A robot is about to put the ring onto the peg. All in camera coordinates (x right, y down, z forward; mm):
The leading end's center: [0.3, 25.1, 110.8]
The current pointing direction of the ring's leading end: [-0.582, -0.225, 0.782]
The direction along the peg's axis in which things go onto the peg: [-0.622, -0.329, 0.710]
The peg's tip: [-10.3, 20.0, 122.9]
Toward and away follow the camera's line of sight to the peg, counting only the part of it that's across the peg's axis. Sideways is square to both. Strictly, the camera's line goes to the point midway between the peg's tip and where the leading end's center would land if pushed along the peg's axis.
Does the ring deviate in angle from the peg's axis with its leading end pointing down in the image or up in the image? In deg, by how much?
2° down
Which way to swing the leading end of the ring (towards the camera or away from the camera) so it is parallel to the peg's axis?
Towards
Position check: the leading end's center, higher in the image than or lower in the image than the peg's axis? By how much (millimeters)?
0 mm
